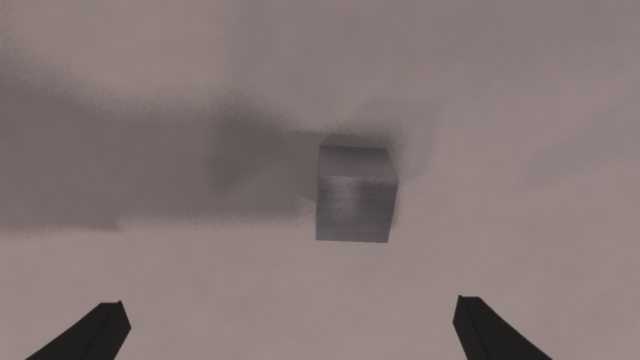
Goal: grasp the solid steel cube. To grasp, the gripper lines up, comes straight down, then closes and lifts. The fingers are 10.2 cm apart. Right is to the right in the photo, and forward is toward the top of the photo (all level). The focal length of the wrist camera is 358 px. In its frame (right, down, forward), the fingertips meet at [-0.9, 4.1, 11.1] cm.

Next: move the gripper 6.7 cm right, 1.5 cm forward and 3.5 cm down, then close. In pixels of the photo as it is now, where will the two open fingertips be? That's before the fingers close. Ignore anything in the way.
[337, 212] and [607, 207]

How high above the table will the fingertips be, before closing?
0.5 cm

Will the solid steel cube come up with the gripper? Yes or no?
No
